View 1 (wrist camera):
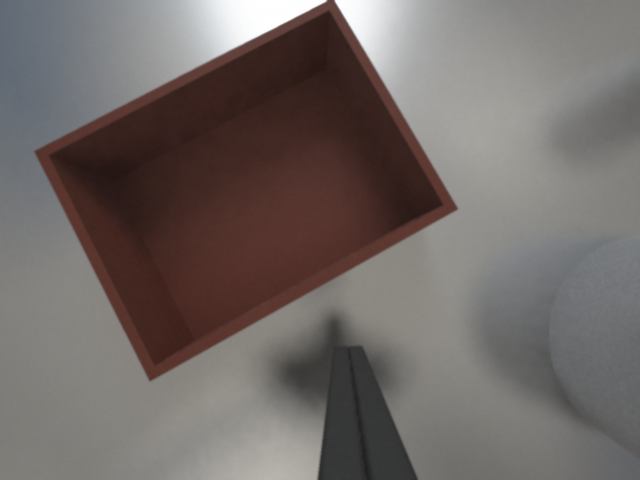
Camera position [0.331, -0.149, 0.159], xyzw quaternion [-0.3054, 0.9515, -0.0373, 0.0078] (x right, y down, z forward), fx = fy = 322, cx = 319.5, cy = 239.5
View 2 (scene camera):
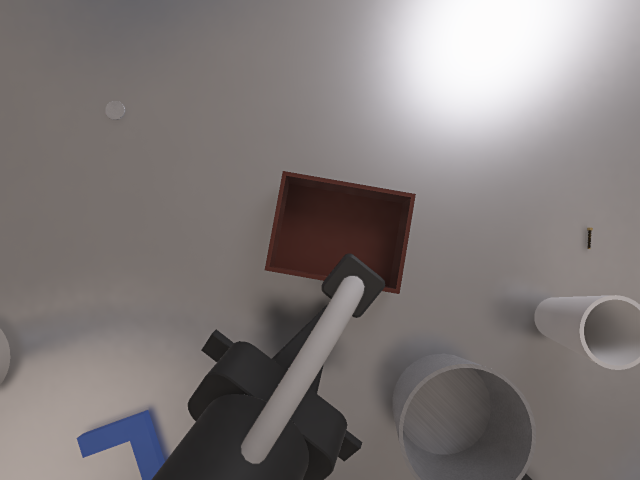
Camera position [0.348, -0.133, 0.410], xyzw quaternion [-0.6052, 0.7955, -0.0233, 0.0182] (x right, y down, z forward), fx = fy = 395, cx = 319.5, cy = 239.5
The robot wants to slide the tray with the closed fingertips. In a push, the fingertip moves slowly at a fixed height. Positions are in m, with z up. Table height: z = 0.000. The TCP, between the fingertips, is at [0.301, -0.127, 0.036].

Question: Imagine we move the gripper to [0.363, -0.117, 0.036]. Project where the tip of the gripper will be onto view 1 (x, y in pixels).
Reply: [198, 284]

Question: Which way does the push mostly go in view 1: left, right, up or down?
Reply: left

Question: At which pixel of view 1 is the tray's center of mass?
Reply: [258, 195]

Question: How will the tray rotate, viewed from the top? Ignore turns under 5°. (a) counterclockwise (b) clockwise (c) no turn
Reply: b

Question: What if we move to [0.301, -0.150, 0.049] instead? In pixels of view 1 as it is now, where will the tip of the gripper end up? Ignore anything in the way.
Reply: [390, 314]

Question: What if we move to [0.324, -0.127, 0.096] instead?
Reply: [280, 384]

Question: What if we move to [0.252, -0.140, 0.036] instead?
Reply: [476, 410]

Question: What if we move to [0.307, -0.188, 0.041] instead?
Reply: [431, 217]

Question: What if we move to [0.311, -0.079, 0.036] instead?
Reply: [249, 453]

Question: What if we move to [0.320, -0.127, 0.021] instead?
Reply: [308, 323]
